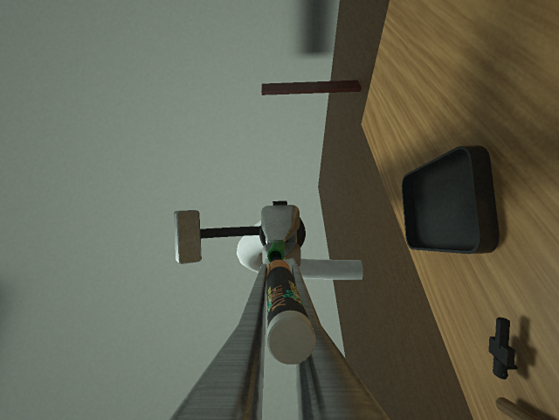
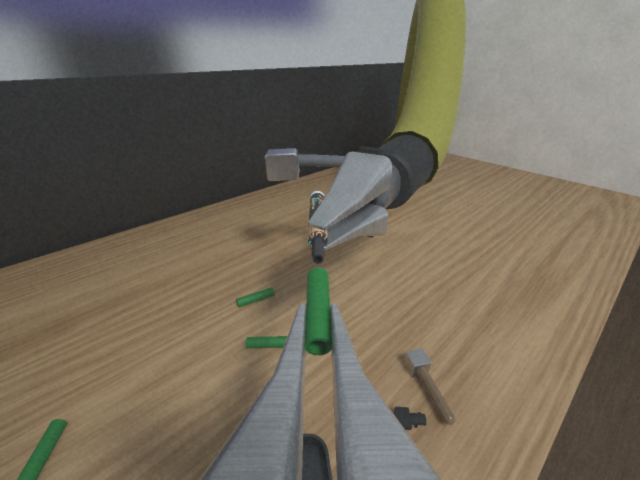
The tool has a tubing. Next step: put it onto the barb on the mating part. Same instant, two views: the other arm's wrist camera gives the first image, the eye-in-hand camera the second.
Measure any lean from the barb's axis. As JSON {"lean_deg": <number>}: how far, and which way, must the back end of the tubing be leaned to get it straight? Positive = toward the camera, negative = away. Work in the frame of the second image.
{"lean_deg": 5.5}

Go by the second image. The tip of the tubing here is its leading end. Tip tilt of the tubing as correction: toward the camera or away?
As correction, the tip should be tilted 5.5° away from the camera.

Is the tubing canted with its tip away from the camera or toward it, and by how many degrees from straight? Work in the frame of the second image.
Tip toward the camera, 5.5°
